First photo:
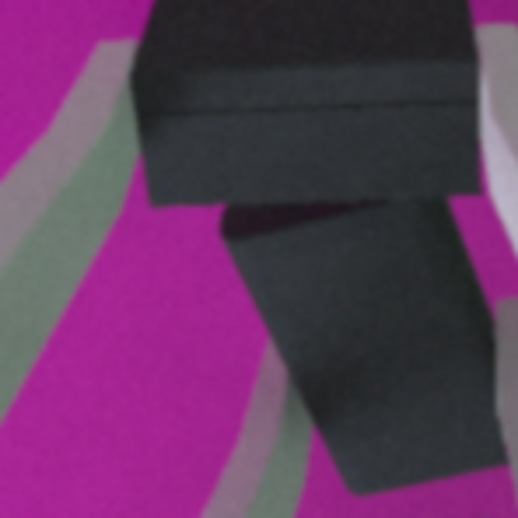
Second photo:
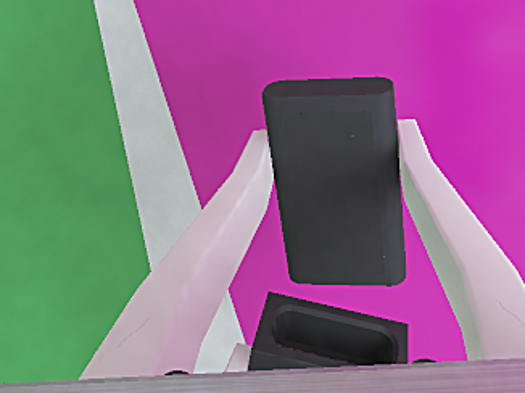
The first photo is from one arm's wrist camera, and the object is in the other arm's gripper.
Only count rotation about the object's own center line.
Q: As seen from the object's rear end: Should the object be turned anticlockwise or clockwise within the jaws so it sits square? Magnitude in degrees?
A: 5.8 degrees anticlockwise
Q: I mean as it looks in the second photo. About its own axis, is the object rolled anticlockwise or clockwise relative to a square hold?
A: clockwise
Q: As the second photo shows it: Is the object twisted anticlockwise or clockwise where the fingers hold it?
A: clockwise
